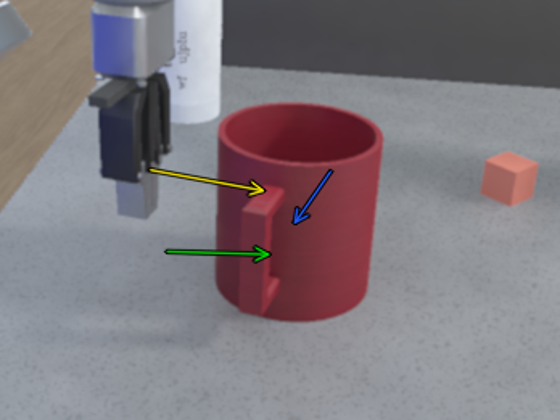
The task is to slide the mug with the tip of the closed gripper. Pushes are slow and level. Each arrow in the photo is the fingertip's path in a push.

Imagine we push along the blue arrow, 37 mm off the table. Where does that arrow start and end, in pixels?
From [330, 171] to [295, 222]

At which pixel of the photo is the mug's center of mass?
[291, 225]

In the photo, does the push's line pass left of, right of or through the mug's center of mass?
Through it

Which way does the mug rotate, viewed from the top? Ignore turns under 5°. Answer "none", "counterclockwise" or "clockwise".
none
